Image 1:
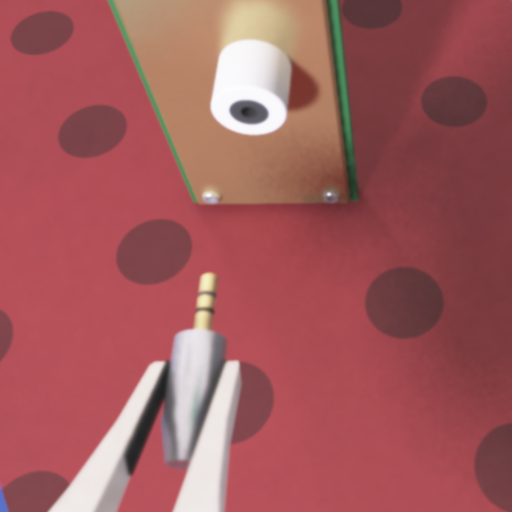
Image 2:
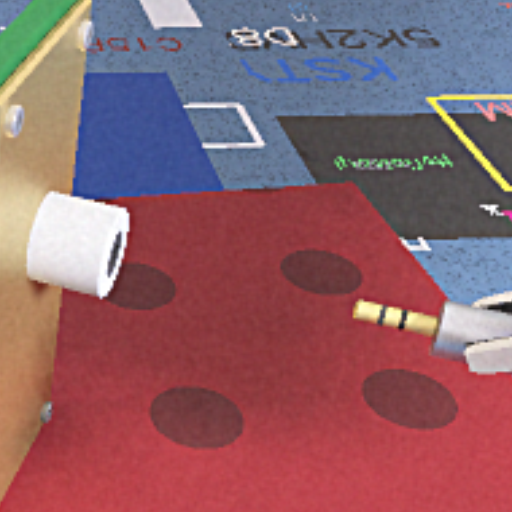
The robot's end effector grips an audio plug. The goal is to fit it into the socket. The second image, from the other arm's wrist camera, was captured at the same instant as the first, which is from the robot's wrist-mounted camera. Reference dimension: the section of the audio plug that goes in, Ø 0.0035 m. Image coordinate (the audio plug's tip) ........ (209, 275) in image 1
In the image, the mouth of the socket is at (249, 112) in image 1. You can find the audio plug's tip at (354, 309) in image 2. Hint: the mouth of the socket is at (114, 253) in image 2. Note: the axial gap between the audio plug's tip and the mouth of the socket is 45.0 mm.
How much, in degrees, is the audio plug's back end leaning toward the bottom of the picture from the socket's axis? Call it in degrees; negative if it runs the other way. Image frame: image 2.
-1
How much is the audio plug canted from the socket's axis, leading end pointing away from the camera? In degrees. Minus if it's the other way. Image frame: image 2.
0
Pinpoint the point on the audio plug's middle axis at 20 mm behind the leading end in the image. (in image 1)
(197, 370)
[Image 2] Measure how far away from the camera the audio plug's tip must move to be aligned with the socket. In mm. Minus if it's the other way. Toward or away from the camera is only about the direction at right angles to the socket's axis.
3.7
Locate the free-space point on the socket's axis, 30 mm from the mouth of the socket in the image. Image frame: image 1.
(234, 219)
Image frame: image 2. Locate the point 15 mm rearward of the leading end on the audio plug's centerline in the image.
(443, 329)
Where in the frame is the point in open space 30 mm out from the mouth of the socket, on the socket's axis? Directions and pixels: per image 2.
(270, 292)
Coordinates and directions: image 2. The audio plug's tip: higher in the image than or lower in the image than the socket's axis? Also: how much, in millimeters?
0.7 mm higher
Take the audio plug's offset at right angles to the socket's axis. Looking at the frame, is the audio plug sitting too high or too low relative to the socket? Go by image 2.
Too high
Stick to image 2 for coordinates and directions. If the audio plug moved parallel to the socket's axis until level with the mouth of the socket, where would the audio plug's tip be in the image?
(112, 249)
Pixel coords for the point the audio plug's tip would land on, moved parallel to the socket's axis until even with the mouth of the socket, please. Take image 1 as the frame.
(235, 105)
